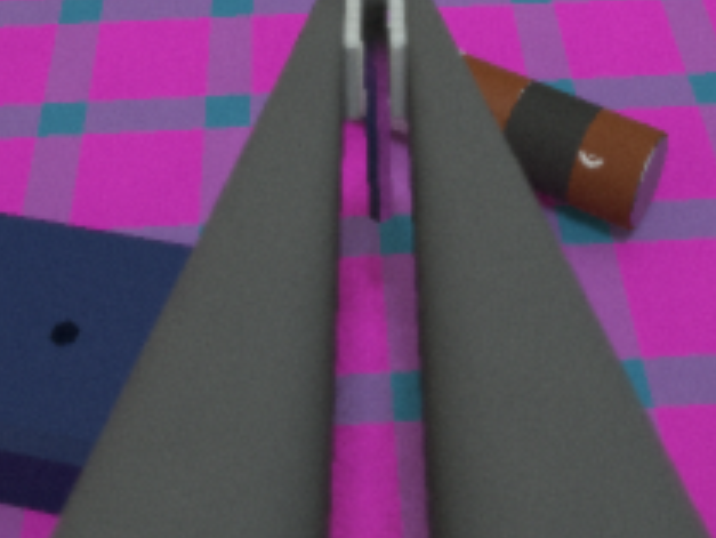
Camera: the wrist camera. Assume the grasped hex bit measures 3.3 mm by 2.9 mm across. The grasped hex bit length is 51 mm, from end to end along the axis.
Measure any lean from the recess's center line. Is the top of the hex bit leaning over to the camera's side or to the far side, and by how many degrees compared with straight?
To the far side, 2 degrees.

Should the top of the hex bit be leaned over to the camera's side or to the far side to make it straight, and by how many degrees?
To the camera's side, 2 degrees.

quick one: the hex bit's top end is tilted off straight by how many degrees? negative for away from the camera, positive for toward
-2°

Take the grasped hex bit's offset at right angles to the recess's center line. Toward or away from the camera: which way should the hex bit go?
Toward the camera

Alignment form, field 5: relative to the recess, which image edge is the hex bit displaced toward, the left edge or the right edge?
Right edge

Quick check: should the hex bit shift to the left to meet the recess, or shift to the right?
It should shift to the left.

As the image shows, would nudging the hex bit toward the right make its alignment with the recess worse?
Yes
